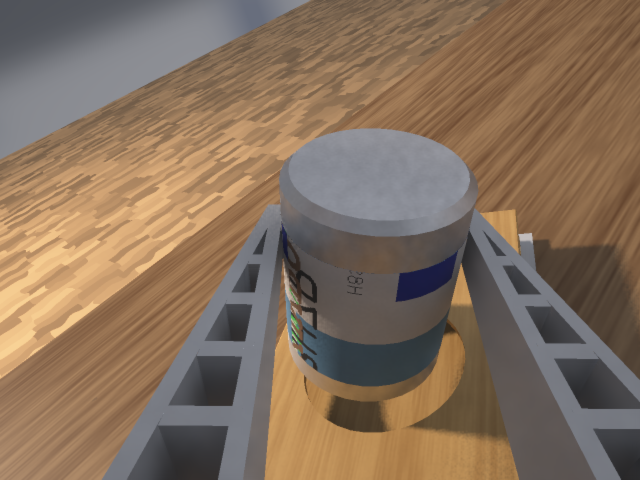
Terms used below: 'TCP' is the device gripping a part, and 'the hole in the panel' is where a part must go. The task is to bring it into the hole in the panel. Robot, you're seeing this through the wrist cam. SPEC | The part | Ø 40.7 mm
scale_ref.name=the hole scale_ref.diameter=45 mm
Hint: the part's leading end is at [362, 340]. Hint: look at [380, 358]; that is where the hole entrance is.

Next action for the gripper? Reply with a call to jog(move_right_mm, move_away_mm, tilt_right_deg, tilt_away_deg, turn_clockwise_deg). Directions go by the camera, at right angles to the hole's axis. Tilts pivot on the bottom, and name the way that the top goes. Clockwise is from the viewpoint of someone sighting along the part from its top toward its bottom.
jog(3.0, -3.0, -17, 8, 0)
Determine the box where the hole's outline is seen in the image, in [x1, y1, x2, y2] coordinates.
[304, 301, 464, 432]
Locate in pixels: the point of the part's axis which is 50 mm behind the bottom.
[376, 184]
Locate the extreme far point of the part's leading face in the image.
[348, 293]
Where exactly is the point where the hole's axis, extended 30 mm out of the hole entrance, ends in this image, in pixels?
[351, 277]
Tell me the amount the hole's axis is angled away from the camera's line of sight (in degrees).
43°
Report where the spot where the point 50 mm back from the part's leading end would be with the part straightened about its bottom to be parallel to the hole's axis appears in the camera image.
[303, 185]
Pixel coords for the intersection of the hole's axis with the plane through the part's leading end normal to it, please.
[375, 344]
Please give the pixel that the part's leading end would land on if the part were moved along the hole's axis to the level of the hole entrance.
[368, 354]
